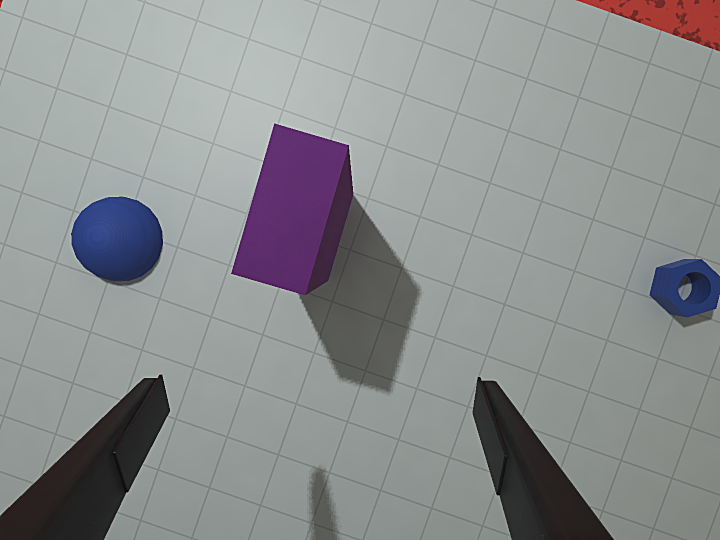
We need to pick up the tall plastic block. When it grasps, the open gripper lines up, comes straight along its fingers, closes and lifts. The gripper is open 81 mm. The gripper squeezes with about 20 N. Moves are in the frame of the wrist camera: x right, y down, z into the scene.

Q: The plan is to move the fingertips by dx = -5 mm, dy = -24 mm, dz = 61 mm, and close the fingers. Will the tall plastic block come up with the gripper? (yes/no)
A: no

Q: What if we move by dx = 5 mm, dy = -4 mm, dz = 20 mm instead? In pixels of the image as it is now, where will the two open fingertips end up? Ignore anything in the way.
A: [209, 362] and [473, 364]

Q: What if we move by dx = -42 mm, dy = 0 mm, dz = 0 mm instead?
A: [5, 392] and [313, 395]
